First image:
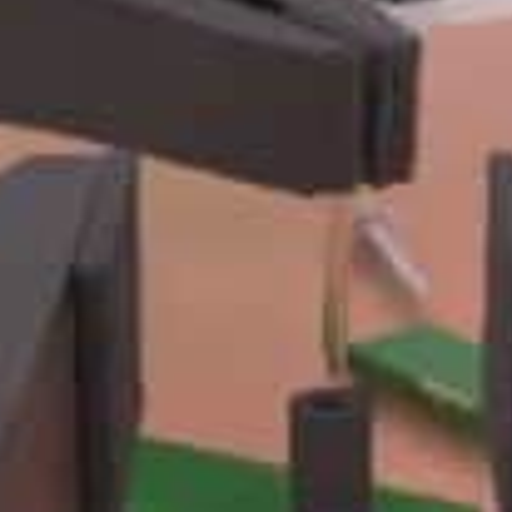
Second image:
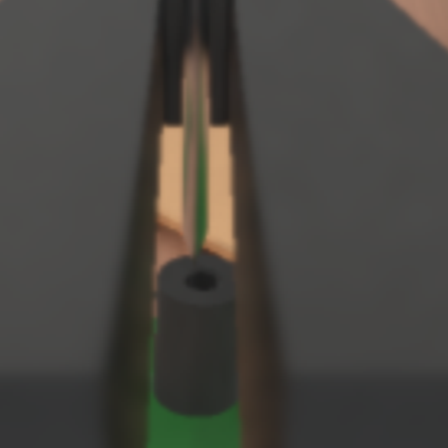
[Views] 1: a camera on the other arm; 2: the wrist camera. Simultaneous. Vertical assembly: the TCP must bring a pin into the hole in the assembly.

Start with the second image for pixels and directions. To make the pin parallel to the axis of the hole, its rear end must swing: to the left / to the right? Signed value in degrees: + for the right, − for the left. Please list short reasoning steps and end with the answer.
Leading end at (195, 265)
20 mm back along its center line: (195, 95)
If it were straight, that would be at (203, 97)
The difference has a component of 7.7 px to the left
At about 9.71 px/mm, that's 7.7 / 9.71 = 0.8 mm
Its rear end leans asin(0.8 / 20) = 2° that way, so its leading end points to the right
Final answer: 2
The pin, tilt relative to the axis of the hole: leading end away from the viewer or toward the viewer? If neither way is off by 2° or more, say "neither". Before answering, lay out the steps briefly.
Leading end at (195, 265)
20 mm back along its center line: (195, 95)
If it were straight, that would be at (203, 97)
The difference has a component of 1.6 px away from the viewer
At about 4.26 px/mm, that's 1.6 / 4.26 = 0.4 mm
Its rear end leans asin(0.4 / 20) = 1° that way, so its leading end points toward the viewer
Final answer: neither
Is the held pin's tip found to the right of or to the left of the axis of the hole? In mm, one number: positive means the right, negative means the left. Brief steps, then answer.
Leading end at (195, 265), hole at (202, 278)
Gap along the axis ≈ 2.2 mm
Pushed straight in, it lands at (194, 282)
Its miss has a component of 7.8 px to the left
Scale that way ≈ 9.2 px/mm
Offset = 7.8 / 9.2 = 0.8 mm
Final answer: -0.8
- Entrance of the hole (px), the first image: (330, 402)
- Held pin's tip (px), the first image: (332, 380)
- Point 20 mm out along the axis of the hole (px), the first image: (330, 237)
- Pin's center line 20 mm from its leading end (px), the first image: (340, 215)
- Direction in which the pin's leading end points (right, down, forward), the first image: [-0.04, 0.95, 0.31]
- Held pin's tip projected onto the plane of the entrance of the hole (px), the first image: (332, 398)
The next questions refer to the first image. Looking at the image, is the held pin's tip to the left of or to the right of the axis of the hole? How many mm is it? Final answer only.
Right, 0.2 mm
